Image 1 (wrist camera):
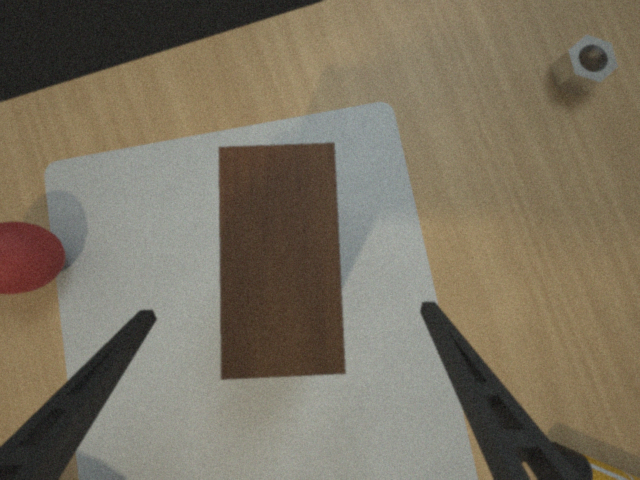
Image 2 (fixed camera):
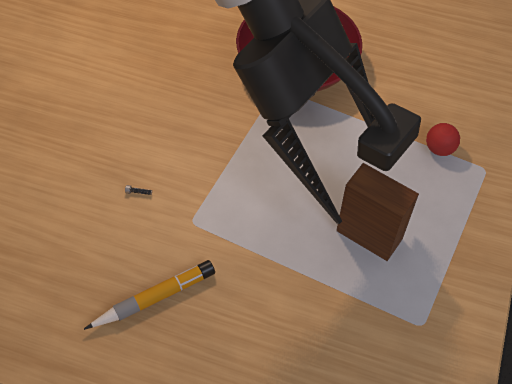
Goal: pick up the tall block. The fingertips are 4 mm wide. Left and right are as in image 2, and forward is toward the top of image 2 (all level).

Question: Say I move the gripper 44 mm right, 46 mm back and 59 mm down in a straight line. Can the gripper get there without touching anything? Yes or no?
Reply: Yes
